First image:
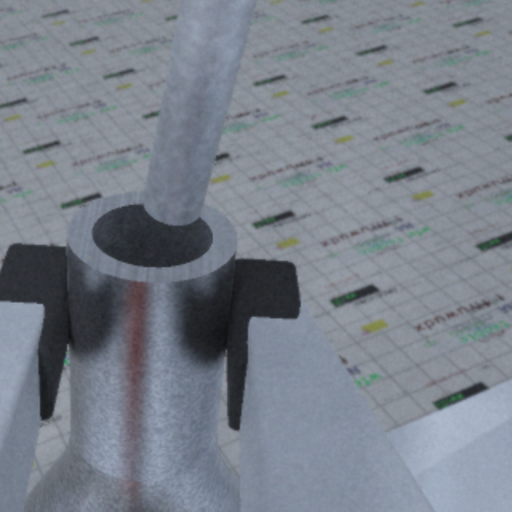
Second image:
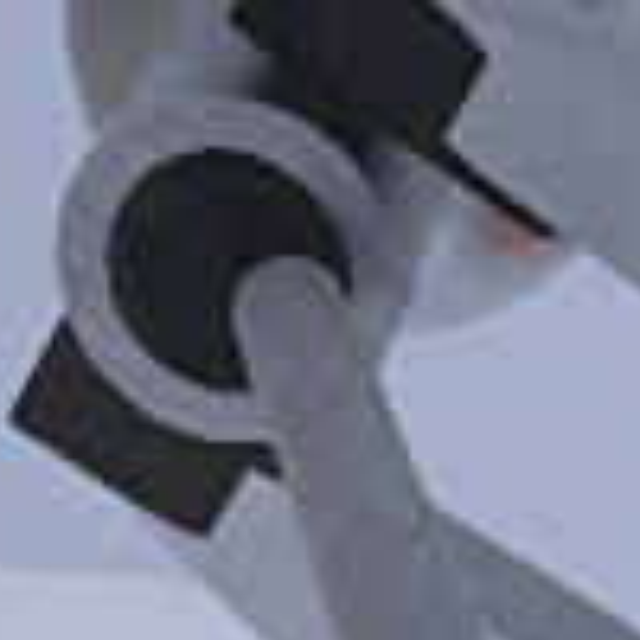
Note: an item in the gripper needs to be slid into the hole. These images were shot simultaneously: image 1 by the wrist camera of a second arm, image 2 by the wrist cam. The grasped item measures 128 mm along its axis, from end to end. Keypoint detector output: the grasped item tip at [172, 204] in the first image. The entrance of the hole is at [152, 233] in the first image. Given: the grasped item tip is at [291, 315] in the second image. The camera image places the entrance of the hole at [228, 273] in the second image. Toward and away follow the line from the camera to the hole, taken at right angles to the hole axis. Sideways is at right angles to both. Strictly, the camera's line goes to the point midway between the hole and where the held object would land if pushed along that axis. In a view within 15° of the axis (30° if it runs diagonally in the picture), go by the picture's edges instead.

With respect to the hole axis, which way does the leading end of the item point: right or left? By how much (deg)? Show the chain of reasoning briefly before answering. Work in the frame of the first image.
Leading end at [172, 204]
20 mm back along its center line: [208, 47]
If it were straight, that would be at [182, 22]
The difference has a component of 25.7 px right
At about 10.63 px/mm, that's 25.7 / 10.63 = 2.4 mm
Its back end leans asin(2.4 / 20) = 7° that way, so its leading end points left
Answer: left, 7°
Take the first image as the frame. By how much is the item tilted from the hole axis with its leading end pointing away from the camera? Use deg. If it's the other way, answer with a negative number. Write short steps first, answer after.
If it were straight, the item would be seen about 60° from end-on
It's seen about 48° from end-on
Its back end leans 60 - 48 = 12° closer to the camera, so its leading end points farther from the camera
Answer: 12
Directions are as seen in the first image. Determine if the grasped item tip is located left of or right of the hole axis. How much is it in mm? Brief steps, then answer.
Leading end at [172, 204], hole at [152, 233]
Gap along the axis ≈ 6.4 mm
Pushed straight in, it lands at [169, 253]
Its miss has a component of 17.8 px right
Scale that way ≈ 8.75 px/mm
Offset = 17.8 / 8.75 = 2.0 mm
Answer: right, 2.0 mm
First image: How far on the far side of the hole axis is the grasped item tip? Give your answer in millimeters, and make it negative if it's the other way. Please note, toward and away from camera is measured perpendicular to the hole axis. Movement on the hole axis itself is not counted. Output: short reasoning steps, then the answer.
The first image: leading end at [172, 204], hole at [152, 233]
The second image: leading end at [291, 315], hole at [228, 273]
Let g be the gap along the axis, d the offset away from the first image's camera, and s the offset to the right in the first image
s ≈ 2.0 mm
In the first image it looks 3.3 mm out along the axis: 0.85 g + 0.53 d - 0.01 s = 3.3
In the second image it looks 4.0 mm across the axis (right is positive): -1.0 d - 0.01 s = 4.0
Solving: g = 6.4 mm, d = -4.0 mm
Answer: -4.0
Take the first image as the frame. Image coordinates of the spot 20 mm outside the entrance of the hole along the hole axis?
[160, 68]
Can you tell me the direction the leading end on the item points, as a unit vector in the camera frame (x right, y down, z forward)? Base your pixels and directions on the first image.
[-0.21, 0.63, 0.75]
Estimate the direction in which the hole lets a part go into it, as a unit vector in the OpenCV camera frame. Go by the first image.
[-0.09, 0.79, 0.60]
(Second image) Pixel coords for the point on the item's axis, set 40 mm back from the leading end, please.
[384, 568]
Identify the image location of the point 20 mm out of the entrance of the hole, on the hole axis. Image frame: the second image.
[169, 379]
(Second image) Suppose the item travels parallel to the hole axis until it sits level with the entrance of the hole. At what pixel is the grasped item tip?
[307, 283]
